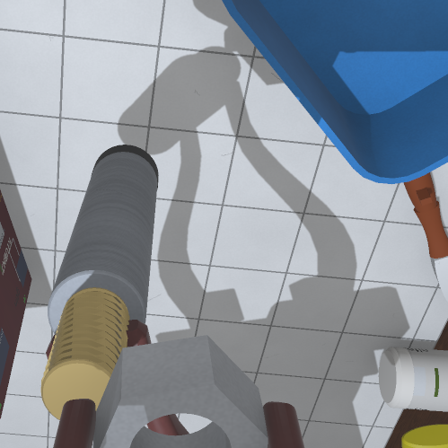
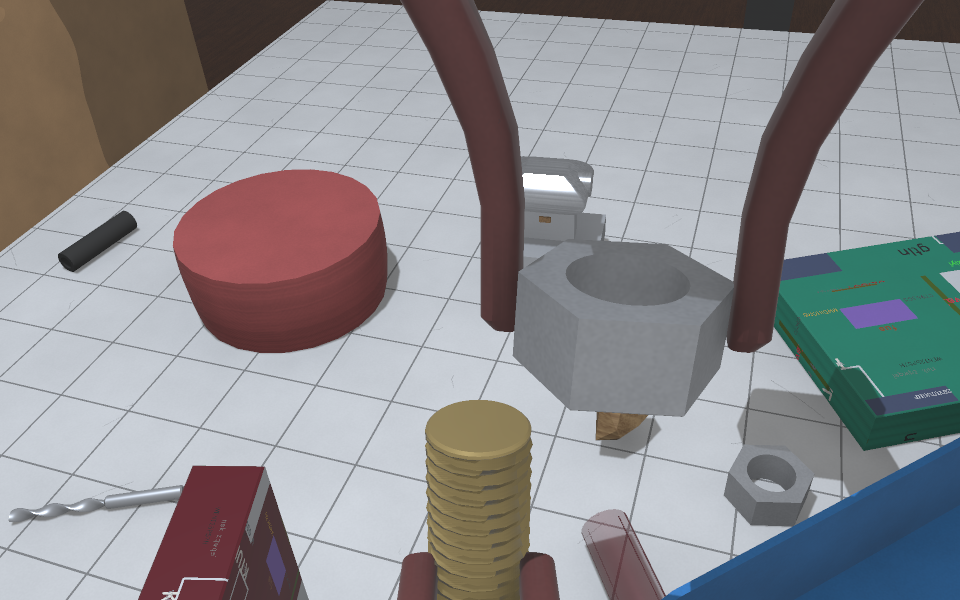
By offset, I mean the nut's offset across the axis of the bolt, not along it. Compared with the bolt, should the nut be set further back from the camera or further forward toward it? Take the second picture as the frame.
Further forward
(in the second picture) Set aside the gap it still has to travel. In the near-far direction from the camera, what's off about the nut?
It's too far from the camera.
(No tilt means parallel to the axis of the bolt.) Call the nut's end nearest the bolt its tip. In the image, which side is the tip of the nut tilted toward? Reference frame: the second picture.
Left
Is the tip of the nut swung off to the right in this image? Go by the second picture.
No.
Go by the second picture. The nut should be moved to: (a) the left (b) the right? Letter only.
a
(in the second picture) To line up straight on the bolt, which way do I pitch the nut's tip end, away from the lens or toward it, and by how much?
Toward the lens, 4°
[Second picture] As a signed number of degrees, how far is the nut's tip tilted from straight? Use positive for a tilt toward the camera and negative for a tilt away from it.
-4°
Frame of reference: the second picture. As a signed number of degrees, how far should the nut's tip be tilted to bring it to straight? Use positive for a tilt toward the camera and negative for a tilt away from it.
+4°
